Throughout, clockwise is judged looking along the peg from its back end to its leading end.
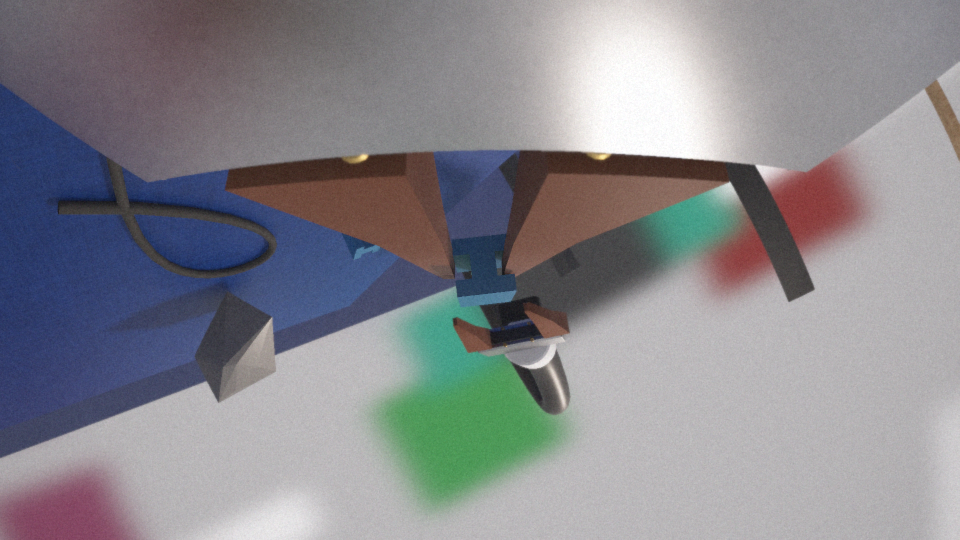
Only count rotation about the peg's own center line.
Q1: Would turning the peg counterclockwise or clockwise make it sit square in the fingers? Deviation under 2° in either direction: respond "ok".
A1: Clockwise
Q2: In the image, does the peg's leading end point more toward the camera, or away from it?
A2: Away
